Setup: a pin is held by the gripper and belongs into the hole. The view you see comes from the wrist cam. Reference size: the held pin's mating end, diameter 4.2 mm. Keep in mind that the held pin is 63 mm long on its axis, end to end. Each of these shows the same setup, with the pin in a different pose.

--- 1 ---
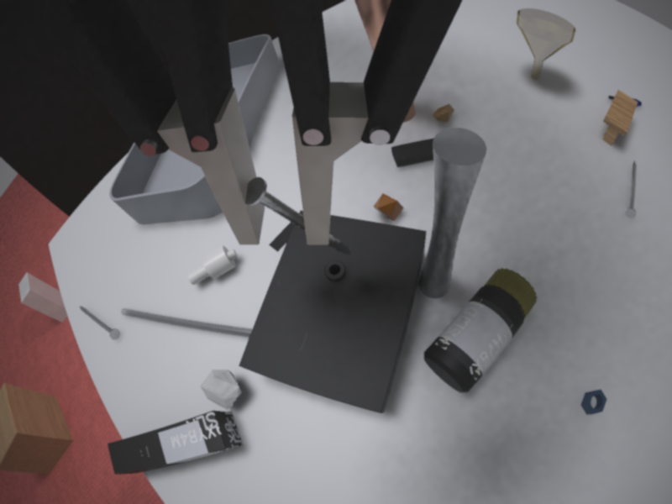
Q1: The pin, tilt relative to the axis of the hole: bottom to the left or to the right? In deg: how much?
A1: 20° right

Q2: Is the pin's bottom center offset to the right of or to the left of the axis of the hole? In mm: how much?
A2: 9.6 mm right

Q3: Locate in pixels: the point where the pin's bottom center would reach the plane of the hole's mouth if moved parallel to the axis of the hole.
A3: (354, 267)

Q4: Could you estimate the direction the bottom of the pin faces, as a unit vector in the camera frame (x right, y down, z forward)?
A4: [0.49, 0.30, 0.82]

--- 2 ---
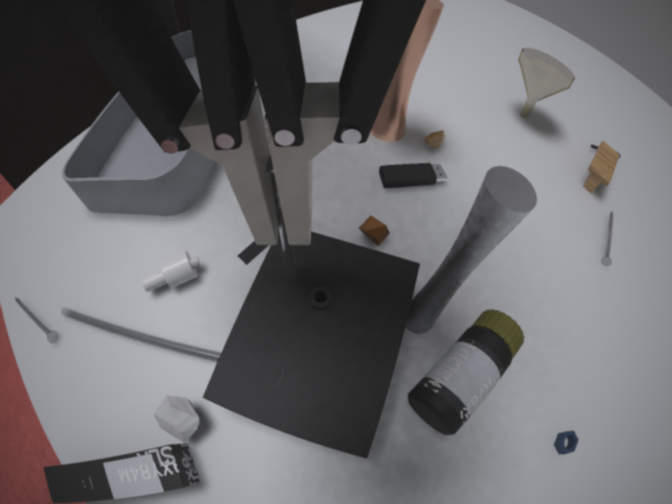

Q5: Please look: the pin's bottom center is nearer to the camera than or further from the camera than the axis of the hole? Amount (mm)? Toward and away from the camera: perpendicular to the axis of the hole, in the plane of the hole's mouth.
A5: 10.3 mm further

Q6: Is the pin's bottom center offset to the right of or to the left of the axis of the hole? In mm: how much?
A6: 11.1 mm left

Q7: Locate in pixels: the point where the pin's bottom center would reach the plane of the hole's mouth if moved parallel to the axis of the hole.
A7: (292, 278)

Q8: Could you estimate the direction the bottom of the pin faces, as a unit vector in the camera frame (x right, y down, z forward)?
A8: [-0.02, 0.62, 0.78]

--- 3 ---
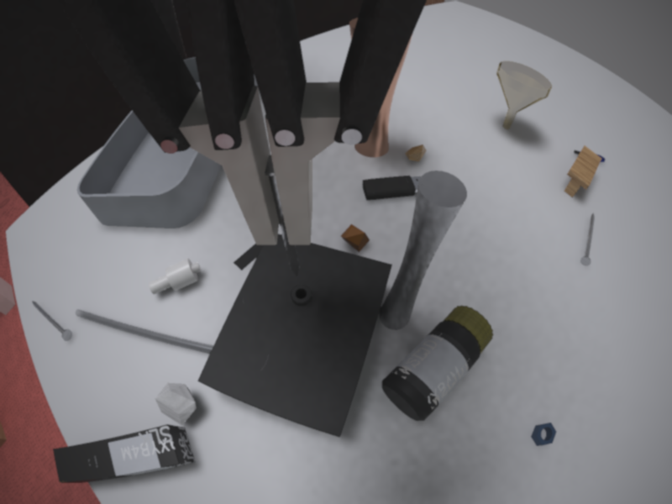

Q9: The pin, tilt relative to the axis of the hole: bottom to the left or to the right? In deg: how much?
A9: 0°

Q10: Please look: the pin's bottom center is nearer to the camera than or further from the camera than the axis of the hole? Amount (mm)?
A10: 0.1 mm nearer

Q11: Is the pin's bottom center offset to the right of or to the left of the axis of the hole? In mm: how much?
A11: 0.0 mm

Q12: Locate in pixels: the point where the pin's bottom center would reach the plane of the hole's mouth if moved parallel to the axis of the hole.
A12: (300, 293)

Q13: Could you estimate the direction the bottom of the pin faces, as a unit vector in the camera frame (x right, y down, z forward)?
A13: [0.02, 0.59, 0.81]

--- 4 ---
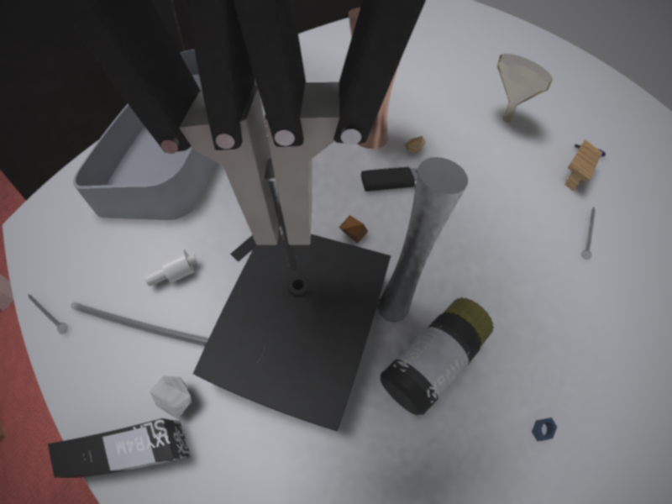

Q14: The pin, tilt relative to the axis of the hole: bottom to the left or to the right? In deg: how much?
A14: 0°

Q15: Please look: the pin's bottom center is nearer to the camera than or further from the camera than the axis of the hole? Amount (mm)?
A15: 0.0 mm

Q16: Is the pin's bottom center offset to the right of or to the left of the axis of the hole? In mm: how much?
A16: 0.0 mm

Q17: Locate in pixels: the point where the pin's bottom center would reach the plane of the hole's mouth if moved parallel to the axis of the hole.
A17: (298, 284)

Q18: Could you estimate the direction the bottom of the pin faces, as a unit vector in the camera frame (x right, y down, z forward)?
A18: [0.00, 0.53, 0.85]

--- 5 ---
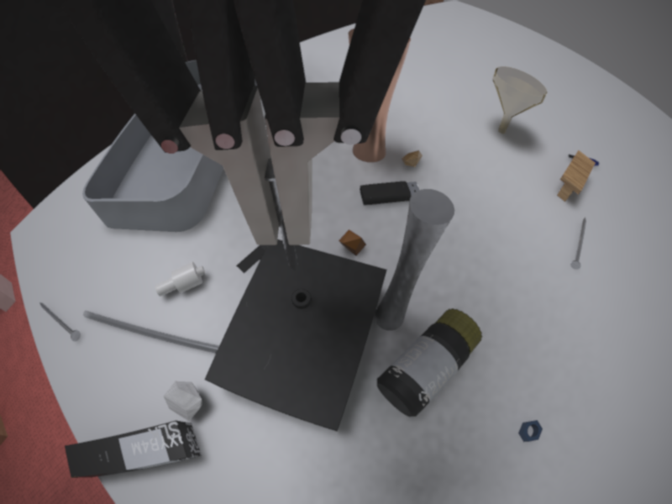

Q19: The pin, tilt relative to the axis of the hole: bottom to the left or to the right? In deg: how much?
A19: 0°

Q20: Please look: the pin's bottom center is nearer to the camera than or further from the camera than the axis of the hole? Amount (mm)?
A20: 0.1 mm nearer

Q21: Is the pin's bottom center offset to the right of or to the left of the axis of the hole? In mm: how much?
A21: 0.0 mm

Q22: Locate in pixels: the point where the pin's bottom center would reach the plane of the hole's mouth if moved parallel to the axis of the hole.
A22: (301, 297)

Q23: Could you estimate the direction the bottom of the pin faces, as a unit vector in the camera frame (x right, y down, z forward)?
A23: [0.00, 0.53, 0.85]

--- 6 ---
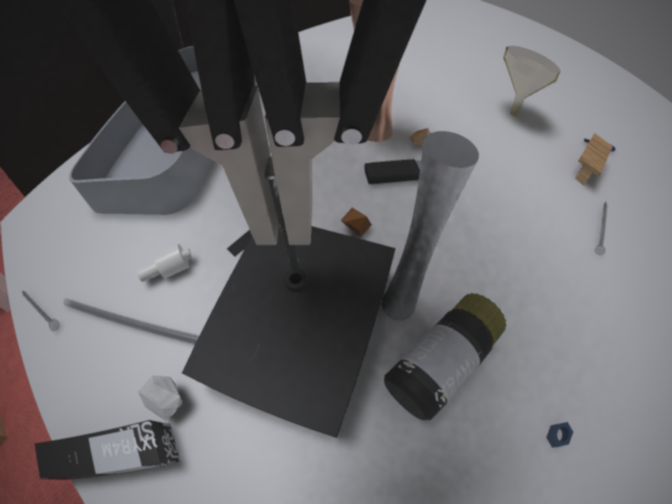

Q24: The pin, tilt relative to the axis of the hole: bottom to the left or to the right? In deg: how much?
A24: 0°

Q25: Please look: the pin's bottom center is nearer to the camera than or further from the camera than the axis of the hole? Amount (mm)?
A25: 1.4 mm further

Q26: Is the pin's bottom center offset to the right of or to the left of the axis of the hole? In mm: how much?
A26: 1.1 mm right

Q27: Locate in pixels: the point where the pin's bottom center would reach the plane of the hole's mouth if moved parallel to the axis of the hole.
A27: (297, 275)

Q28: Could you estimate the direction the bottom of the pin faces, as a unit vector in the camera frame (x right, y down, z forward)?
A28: [0.02, 0.55, 0.83]

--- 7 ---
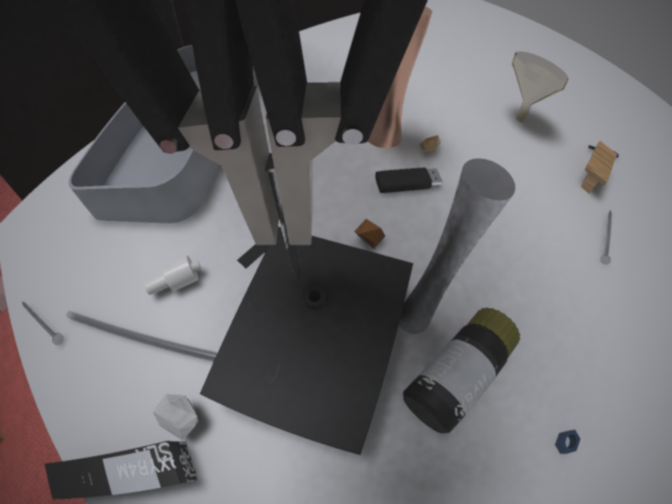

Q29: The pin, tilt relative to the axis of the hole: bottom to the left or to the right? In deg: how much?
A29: 1° right

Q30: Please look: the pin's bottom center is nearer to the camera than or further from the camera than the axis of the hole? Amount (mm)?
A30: 7.4 mm further

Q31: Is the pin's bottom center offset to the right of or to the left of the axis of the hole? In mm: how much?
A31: 5.5 mm left

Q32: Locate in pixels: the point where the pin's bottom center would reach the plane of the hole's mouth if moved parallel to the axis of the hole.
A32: (300, 283)

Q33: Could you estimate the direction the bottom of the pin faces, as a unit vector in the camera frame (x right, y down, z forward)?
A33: [0.05, 0.63, 0.78]
